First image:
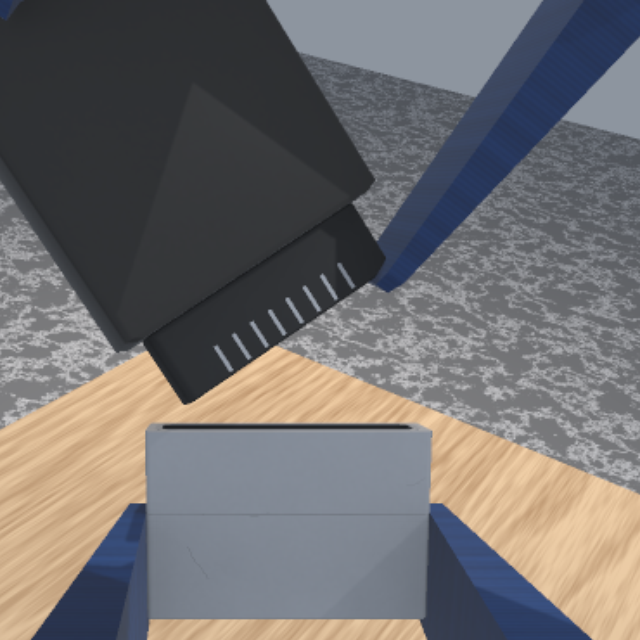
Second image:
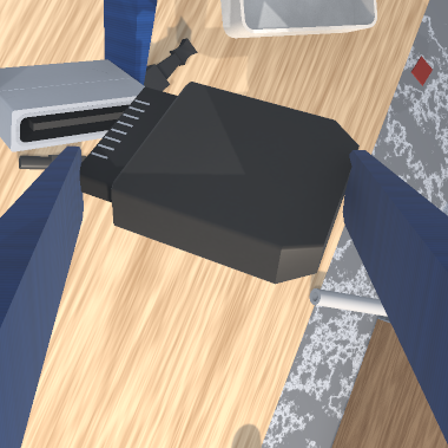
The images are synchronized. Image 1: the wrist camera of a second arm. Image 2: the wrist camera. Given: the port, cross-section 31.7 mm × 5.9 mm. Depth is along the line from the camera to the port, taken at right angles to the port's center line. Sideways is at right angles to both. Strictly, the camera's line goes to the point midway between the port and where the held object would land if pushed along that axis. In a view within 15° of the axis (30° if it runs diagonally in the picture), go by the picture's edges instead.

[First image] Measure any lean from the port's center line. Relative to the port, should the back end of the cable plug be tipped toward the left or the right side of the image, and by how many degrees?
Toward the right side, 33 degrees

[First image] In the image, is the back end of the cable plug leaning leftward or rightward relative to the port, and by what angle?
Leftward, 33°

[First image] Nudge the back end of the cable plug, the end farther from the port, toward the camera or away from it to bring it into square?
Away from it

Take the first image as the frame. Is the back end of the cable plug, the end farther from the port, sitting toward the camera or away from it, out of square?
Toward the camera

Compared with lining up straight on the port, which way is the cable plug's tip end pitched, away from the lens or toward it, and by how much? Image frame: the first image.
Away from the lens, 3°

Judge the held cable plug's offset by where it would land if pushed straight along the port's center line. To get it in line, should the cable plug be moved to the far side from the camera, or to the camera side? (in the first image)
To the far side from the camera, 2 mm.

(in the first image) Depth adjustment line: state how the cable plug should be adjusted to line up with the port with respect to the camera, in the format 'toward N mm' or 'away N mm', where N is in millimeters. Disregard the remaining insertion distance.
away 2 mm
